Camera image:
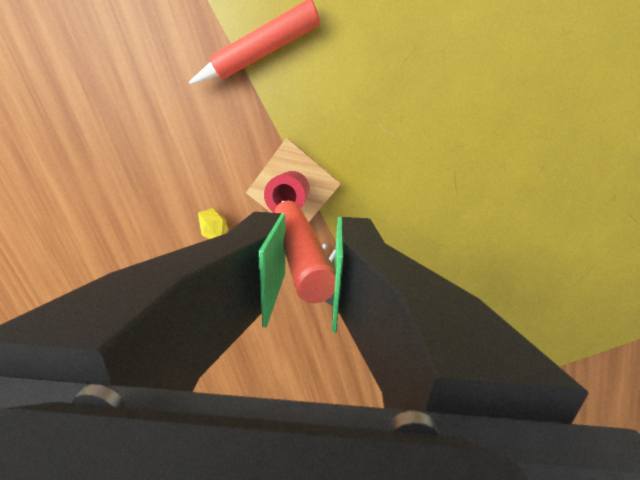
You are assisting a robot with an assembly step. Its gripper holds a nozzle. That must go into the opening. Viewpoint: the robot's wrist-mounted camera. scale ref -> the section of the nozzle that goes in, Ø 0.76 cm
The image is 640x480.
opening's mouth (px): [284, 196]
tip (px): [283, 202]
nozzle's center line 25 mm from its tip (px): [290, 219]
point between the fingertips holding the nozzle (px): [310, 246]
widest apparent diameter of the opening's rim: 25 px
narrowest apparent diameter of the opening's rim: 24 px

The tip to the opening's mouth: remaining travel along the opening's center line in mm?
Can't tell exactly when looking along the axis: about 0 to 6 mm. A side view would help.
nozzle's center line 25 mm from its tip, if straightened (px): [273, 212]
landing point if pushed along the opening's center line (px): [283, 201]

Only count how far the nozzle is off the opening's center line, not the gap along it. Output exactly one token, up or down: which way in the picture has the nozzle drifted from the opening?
down

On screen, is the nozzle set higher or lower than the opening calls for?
lower

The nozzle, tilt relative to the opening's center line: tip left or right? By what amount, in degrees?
16° left

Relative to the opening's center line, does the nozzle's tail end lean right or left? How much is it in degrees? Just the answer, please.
16° right

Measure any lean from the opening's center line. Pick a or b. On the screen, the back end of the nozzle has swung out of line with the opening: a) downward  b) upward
a

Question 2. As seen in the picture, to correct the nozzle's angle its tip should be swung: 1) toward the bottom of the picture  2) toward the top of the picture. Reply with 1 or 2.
1
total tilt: 18°
